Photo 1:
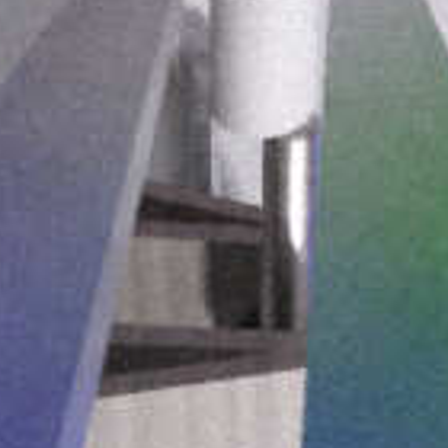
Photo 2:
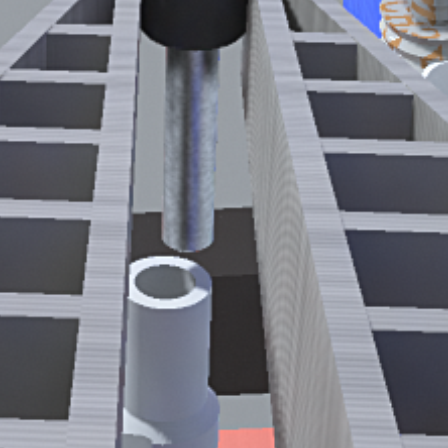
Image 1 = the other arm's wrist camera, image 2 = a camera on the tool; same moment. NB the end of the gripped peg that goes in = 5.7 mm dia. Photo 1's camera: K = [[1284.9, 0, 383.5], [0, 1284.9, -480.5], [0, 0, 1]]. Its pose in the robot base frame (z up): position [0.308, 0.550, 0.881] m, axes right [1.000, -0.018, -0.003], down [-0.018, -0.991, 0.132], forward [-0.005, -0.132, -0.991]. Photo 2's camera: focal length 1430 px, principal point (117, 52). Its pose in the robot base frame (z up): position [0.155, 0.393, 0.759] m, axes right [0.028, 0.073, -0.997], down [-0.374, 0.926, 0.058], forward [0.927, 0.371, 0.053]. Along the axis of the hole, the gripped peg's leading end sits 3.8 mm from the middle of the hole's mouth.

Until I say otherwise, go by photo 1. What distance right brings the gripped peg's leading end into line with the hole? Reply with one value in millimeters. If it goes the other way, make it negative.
-3.0

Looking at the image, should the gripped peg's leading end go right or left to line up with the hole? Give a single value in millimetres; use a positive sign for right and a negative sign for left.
-3.0

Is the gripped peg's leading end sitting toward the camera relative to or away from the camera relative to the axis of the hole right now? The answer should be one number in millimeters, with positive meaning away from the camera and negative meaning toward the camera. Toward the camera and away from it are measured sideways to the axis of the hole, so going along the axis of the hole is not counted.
2.3

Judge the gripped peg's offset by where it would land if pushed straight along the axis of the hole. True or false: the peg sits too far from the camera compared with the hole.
True

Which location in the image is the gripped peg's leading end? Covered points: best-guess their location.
(291, 120)

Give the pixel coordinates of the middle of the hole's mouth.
(262, 101)

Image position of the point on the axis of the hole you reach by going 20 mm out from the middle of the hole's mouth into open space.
(259, 275)

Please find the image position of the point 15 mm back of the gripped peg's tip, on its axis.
(289, 248)

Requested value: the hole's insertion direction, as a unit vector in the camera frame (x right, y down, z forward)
[0.03, -0.98, -0.21]

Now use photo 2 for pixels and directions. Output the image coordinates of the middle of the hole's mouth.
(165, 281)

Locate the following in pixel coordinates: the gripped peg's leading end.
(187, 239)

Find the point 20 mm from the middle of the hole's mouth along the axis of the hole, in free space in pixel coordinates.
(168, 124)

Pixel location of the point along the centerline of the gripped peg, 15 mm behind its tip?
(190, 122)

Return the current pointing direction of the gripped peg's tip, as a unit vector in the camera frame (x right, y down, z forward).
[0.00, 0.91, 0.42]

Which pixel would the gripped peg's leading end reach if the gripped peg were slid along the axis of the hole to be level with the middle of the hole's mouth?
(186, 268)

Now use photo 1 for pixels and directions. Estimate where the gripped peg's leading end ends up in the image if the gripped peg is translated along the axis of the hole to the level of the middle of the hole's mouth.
(292, 86)

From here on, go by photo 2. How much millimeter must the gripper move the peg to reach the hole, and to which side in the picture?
2.4 mm to the left

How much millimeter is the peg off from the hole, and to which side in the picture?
2.4 mm to the right
